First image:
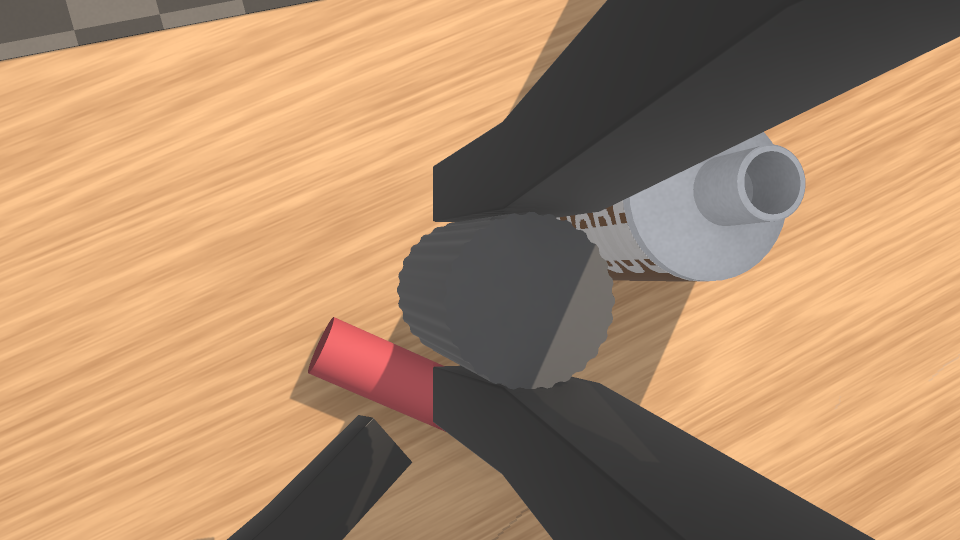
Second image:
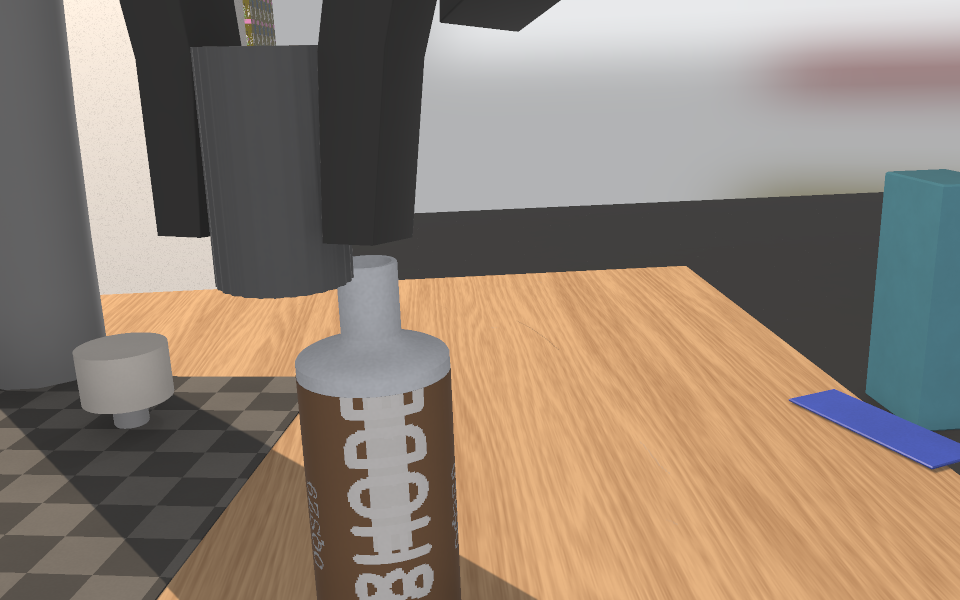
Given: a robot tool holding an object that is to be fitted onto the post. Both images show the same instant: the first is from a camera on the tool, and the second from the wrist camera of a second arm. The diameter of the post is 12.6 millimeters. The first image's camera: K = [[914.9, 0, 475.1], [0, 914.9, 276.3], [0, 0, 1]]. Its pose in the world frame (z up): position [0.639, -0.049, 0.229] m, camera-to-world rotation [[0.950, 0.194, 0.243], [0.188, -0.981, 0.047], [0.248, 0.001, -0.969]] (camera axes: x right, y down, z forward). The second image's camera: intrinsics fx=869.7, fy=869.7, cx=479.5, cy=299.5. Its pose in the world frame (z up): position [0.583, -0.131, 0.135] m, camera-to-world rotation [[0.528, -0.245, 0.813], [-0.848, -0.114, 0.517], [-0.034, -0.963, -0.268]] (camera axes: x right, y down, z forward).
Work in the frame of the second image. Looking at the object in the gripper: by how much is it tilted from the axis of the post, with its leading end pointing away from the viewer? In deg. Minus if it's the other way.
+1.3
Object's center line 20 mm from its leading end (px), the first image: (502, 296)
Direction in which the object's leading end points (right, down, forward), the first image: [-0.24, -0.03, 0.97]
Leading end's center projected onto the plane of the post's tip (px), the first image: (447, 288)
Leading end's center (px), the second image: (285, 279)
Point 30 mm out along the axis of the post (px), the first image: (900, 160)
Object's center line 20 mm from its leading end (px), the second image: (273, 133)
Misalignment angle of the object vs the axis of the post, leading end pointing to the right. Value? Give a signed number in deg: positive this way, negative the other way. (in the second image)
-0.9
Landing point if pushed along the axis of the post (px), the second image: (292, 352)
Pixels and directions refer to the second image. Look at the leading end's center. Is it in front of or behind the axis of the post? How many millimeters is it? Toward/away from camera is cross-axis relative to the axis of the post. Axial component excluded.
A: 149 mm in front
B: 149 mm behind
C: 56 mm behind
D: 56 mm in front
D
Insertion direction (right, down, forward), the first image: [-0.25, 0.00, 0.97]
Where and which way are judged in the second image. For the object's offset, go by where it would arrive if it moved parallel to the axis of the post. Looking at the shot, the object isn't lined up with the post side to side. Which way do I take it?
Right
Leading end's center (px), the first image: (464, 289)
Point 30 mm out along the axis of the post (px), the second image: (355, 112)
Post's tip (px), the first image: (772, 182)
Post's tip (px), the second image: (366, 261)
